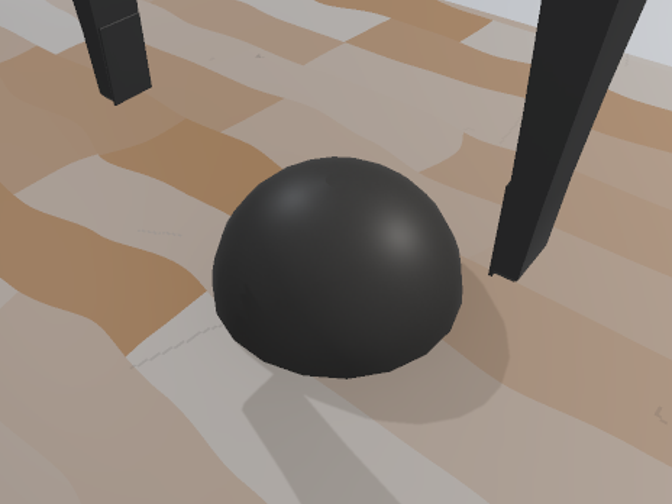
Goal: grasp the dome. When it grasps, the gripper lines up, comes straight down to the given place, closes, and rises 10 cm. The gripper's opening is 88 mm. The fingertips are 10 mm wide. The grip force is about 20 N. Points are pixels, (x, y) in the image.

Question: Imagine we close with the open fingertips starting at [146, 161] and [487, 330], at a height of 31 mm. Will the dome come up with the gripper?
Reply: No
